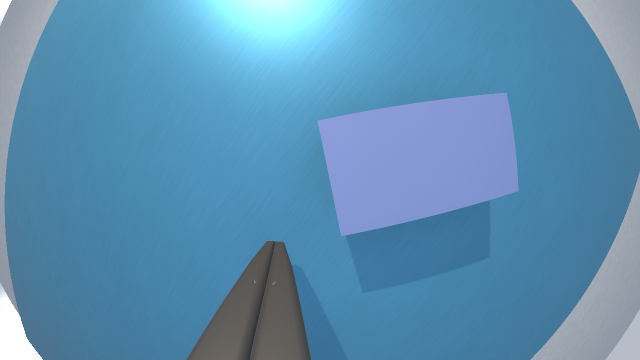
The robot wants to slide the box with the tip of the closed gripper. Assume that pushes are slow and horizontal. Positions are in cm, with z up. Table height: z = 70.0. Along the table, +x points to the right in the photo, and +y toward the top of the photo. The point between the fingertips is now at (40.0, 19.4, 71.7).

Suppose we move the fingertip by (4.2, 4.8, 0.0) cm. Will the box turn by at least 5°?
Yes
